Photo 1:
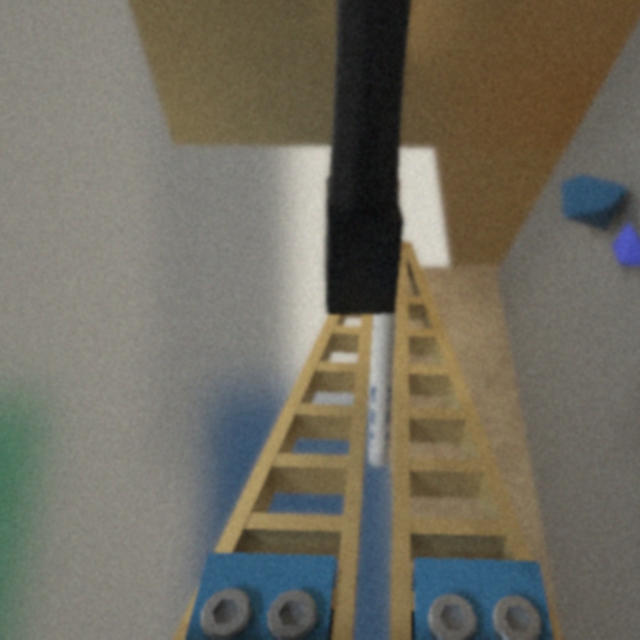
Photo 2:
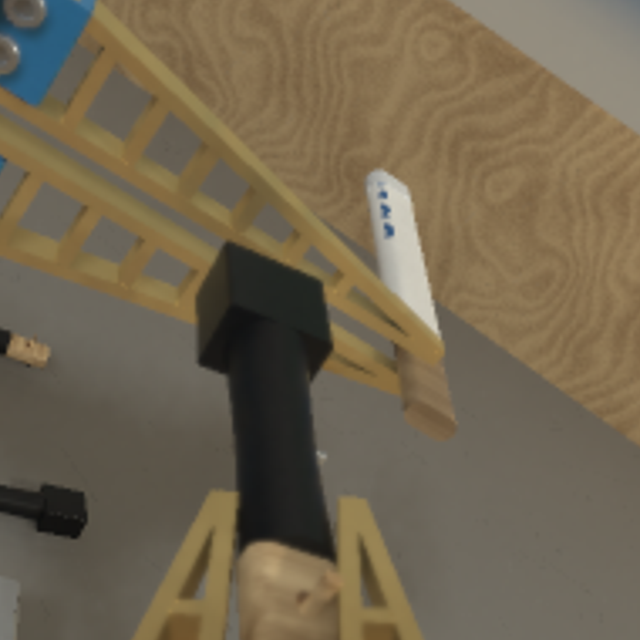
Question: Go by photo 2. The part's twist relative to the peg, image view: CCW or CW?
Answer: CCW

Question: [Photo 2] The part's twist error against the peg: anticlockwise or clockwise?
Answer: The twist error is anticlockwise.

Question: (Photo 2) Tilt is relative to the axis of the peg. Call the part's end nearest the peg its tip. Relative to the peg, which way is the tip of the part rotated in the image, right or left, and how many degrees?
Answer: Left, 3 degrees

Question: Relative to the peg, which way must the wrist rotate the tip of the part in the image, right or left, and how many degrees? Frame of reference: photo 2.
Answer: Right, 3 degrees

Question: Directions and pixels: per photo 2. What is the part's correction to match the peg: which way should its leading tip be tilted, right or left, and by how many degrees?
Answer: Right, 3 degrees

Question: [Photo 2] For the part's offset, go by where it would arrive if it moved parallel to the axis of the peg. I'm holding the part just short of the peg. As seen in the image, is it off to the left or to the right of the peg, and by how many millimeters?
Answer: To the left, 25.8 mm

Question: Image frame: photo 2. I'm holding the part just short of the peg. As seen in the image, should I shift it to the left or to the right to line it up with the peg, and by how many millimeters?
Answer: To the right, 25.8 mm

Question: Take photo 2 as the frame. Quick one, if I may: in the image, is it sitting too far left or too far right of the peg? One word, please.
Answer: left

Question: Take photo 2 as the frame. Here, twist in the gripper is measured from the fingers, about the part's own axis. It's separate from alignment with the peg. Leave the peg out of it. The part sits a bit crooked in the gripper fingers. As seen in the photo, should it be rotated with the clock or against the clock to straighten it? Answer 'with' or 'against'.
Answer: against

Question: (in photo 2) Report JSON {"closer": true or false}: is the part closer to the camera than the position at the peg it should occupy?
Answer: {"closer": true}

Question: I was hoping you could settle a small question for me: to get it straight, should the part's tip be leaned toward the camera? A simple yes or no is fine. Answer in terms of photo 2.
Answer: No

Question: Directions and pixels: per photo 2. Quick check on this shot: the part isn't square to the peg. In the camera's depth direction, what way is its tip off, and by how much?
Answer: Toward the camera, 5°

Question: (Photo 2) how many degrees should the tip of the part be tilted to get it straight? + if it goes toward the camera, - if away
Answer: -5°
